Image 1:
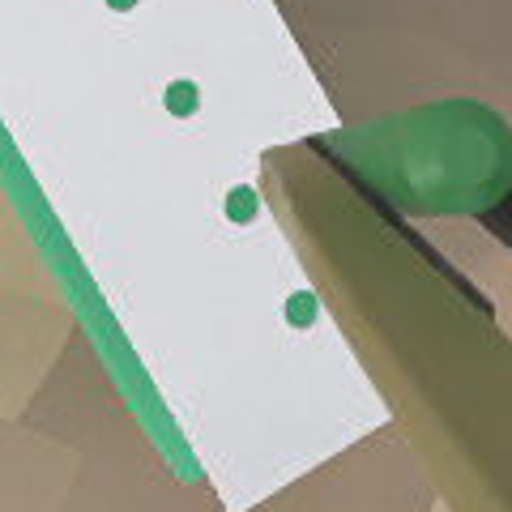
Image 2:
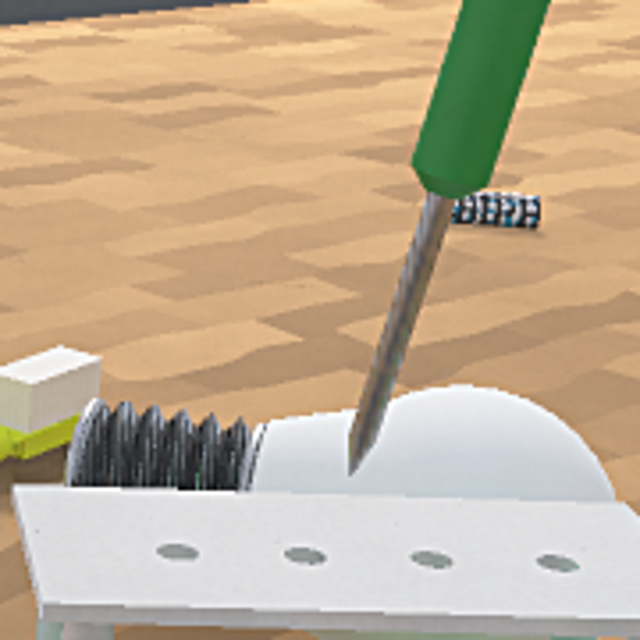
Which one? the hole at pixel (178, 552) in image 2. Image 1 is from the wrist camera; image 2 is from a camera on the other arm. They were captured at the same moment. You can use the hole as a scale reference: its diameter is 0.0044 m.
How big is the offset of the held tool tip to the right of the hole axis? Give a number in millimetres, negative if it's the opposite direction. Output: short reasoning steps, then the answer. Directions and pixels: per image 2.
Tip at (349, 475), hole at (178, 552)
Gap along the axis ≈ 9.4 mm
Pushed straight in, it lands at (339, 562)
Its miss has a component of 160.9 px right
Scale that way ≈ 9.95 px/mm
Offset = 160.9 / 9.95 = 16.2 mm
=> 16.2
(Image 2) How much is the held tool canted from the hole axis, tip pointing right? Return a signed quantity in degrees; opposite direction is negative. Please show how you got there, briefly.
Tip at (349, 475)
30 mm back along its center line: (443, 191)
If it were straight, that would be at (387, 183)
The difference has a component of 57.7 px right
At about 10.64 px/mm, that's 57.7 / 10.64 = 5.4 mm
Its rear end leans asin(5.4 / 30) = 10° that way, so its tip points left
=> -10
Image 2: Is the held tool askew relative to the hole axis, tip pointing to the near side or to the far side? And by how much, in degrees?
2° to the near side
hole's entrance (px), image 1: (303, 309)
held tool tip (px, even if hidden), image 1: (262, 185)
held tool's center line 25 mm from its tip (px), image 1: (305, 178)
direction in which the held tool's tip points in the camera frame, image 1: [-0.06, 0.15, 0.99]
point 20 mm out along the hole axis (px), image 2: (197, 365)
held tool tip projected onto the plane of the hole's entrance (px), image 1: (240, 172)
